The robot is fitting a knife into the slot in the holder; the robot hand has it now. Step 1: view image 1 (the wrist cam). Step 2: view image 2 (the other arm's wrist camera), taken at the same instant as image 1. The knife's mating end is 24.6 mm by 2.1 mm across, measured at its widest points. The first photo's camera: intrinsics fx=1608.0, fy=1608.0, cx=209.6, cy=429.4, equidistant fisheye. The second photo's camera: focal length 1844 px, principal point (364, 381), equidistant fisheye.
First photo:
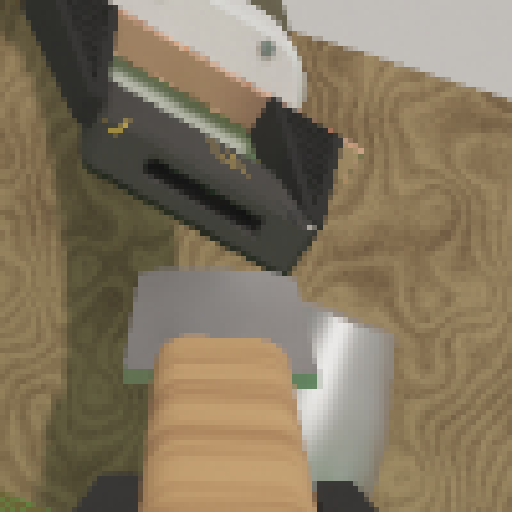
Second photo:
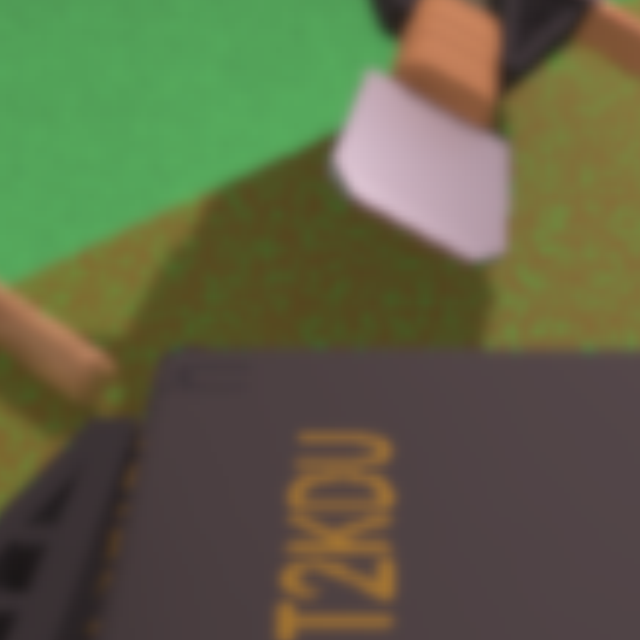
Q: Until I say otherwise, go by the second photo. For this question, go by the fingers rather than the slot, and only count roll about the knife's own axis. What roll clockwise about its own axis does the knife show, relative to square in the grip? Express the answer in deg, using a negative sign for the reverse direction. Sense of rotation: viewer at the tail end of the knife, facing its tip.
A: 0
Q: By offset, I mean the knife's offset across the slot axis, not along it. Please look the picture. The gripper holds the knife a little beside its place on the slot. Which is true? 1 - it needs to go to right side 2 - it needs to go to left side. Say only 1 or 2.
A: 2
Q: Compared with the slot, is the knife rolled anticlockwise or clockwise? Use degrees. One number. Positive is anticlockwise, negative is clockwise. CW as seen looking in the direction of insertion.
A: 28
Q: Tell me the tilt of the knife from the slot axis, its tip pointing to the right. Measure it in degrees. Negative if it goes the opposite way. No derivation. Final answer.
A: -5
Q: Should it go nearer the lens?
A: Yes
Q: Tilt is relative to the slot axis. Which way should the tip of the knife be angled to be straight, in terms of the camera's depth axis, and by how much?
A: Away from the camera, 2°
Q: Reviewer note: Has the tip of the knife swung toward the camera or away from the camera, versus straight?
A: The tip has swung 2° toward the camera.
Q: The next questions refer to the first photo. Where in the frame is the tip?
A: (216, 272)
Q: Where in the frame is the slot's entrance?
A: (203, 197)
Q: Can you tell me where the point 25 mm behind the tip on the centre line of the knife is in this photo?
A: (218, 309)
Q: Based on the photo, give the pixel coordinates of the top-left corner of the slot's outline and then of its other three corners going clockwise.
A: (151, 158), (263, 222), (255, 235), (143, 172)
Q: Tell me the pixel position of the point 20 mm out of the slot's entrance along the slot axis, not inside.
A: (213, 217)
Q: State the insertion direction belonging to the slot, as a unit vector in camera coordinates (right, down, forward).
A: [-0.09, -0.32, 0.94]
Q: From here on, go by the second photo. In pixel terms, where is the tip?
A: (412, 230)
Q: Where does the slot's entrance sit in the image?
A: (408, 399)
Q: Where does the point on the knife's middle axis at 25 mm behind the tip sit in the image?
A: (423, 175)
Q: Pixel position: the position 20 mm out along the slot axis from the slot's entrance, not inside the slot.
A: (405, 319)
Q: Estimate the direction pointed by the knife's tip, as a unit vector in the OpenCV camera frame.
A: [-0.08, 0.37, -0.92]
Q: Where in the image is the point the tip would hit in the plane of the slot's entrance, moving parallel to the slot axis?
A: (425, 427)
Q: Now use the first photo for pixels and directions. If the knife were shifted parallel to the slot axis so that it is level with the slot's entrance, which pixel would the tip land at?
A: (189, 206)
